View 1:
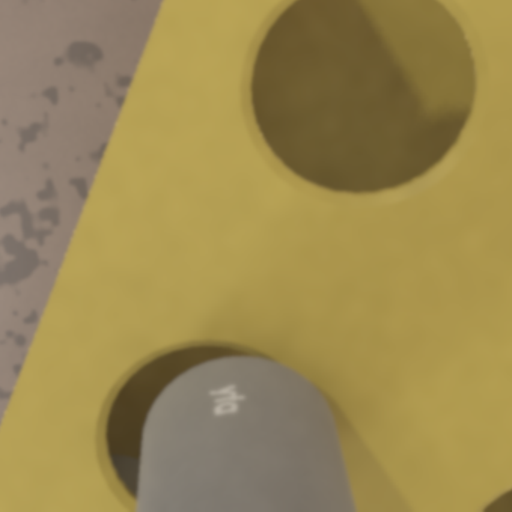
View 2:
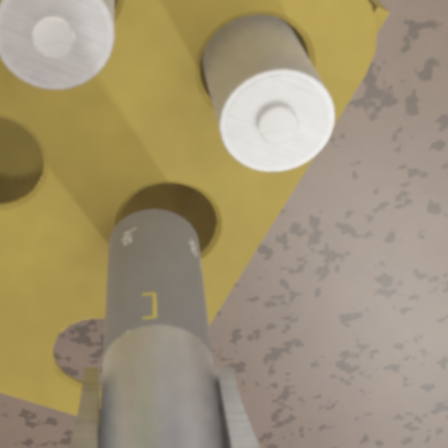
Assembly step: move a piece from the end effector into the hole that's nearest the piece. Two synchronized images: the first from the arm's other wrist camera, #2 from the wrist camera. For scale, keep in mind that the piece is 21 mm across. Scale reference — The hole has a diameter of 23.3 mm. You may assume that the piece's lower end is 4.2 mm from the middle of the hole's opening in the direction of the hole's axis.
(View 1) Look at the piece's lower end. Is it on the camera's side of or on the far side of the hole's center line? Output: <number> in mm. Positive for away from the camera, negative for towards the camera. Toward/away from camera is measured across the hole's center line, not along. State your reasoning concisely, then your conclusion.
View 1: tip at [239, 443], hole at [207, 442]
View 2: tip at [153, 245], hole at [168, 226]
Let g be the gap along the axis, d the offset away from view 1's camera, and s the offset to the right in view 1
s ≈ 3.5 mm
In view 1 it looks -0.1 mm out along the axis: 0.54 g + 0.84 d - 0.02 s = -0.1
In view 2 it looks 4.1 mm out along the axis: 0.57 g - 0.81 d - 0.12 s = 4.1
Solving: g = 4.1 mm, d = -2.7 mm
Final answer: -2.7
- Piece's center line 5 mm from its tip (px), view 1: [241, 470]
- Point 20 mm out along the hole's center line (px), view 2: [174, 280]
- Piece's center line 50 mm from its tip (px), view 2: [159, 414]
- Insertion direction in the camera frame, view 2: [0.01, -0.47, 0.88]
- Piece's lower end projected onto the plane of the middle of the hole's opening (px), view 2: [152, 235]
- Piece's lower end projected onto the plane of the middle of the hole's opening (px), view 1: [239, 422]

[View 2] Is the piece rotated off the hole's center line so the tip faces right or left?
Right
